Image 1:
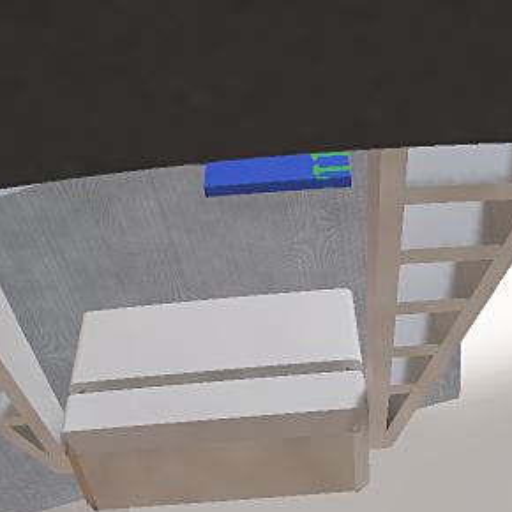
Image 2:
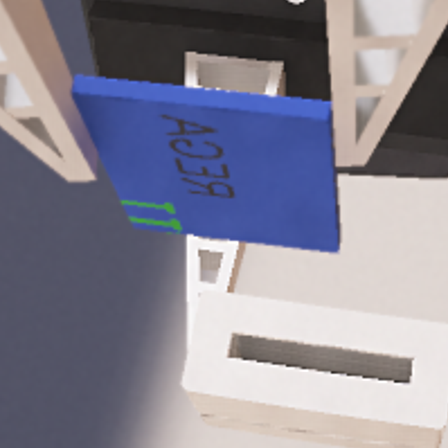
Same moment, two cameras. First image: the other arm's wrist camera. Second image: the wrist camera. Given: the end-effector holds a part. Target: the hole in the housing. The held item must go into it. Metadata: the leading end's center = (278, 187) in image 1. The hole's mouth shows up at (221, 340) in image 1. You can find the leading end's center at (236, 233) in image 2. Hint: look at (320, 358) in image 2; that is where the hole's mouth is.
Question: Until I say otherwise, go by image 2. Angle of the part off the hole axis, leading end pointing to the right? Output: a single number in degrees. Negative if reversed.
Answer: 0
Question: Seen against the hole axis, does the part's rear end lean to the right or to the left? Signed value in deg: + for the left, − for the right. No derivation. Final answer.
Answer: 0
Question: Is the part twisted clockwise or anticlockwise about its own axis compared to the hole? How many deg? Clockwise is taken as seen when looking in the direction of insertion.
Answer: Anticlockwise, 1 degree
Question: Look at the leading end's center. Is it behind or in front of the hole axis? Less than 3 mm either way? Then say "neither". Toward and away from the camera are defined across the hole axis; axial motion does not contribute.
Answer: Behind
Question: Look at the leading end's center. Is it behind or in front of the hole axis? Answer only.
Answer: Behind
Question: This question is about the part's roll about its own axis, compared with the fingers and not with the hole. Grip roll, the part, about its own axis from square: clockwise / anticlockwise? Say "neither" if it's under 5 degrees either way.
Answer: Clockwise
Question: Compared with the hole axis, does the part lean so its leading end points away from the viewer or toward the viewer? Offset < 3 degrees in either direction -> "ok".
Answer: ok
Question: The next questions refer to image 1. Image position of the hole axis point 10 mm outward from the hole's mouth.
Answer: (222, 295)
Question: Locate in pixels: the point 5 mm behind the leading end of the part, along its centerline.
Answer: (277, 171)
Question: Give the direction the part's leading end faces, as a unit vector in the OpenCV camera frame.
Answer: [0.04, 0.75, -0.66]
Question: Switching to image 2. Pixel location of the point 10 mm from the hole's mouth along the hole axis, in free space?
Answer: (317, 337)
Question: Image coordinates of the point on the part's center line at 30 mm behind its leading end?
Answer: (201, 107)
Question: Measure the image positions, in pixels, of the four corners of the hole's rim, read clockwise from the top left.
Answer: (233, 332), (413, 358), (410, 383), (228, 357)
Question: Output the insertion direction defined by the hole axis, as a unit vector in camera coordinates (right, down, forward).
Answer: [0.07, 0.44, 0.90]
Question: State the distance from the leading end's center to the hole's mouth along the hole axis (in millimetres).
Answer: 31.5 mm
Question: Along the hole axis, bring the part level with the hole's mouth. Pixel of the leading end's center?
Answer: (261, 318)
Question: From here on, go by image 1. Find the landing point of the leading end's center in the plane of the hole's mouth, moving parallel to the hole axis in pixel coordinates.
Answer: (284, 310)
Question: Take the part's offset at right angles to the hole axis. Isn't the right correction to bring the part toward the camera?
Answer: No
